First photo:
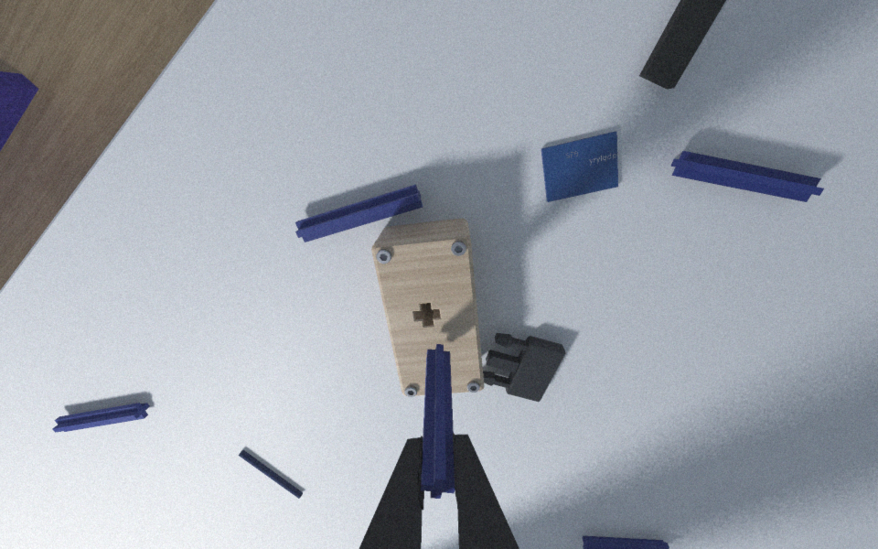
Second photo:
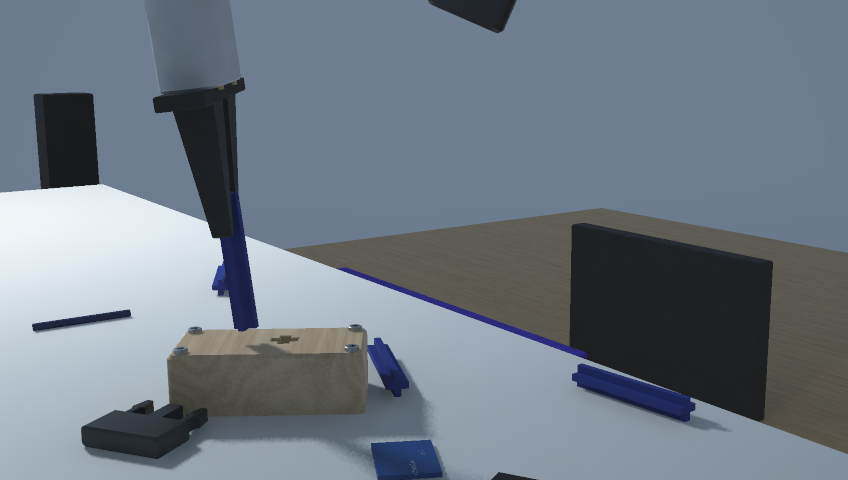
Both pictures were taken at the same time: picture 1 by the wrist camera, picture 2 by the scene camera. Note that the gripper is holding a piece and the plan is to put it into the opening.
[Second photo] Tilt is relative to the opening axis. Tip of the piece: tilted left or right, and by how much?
Right by 6.1°
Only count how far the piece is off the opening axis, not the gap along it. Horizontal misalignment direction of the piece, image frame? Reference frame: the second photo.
left
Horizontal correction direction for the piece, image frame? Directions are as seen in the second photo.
right
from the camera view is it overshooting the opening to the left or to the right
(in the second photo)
to the left
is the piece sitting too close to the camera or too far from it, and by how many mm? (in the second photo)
too close to the camera, 1 mm
